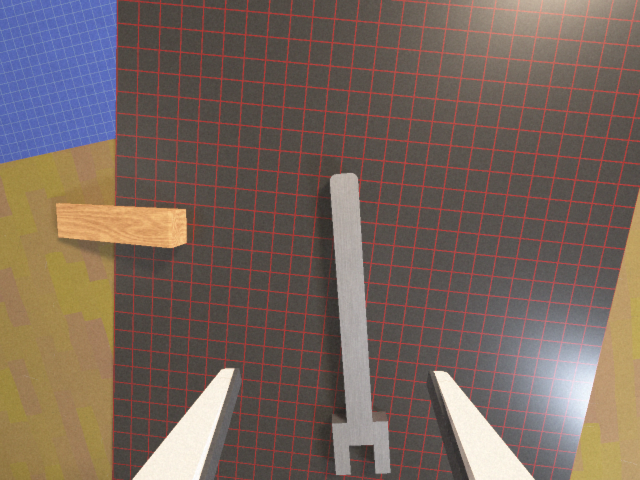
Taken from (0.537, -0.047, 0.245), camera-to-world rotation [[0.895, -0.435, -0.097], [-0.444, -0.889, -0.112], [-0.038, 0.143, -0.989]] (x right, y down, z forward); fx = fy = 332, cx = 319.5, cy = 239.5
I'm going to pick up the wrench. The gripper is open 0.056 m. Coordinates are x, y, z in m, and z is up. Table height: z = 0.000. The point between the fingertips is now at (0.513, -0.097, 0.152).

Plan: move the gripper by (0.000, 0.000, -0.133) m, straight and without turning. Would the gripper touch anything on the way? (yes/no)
no

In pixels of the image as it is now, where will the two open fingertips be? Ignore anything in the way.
(292, 271) and (373, 271)

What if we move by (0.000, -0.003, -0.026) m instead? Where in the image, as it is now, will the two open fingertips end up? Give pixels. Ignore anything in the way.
(263, 344) and (411, 345)

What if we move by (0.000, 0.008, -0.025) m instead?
(248, 319) and (399, 320)
